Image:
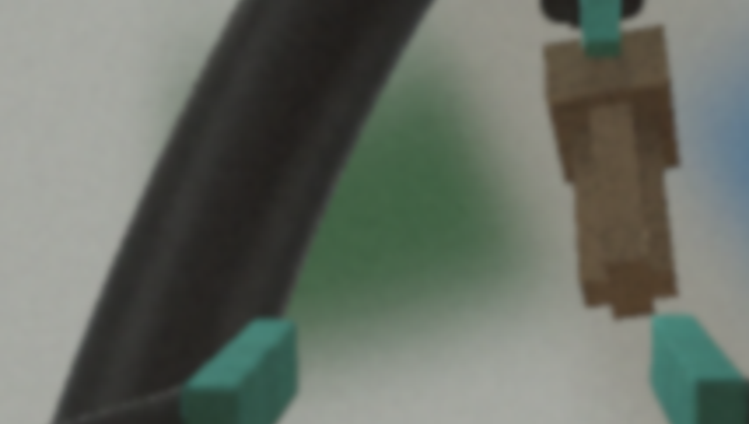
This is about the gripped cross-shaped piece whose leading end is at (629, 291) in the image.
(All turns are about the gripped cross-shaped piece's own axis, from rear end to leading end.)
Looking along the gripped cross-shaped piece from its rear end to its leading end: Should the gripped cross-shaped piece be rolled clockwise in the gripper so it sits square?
no
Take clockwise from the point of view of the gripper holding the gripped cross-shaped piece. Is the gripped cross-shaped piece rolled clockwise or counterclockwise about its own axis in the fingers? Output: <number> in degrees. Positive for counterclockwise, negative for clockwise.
-7
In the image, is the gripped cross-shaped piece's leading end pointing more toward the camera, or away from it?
toward
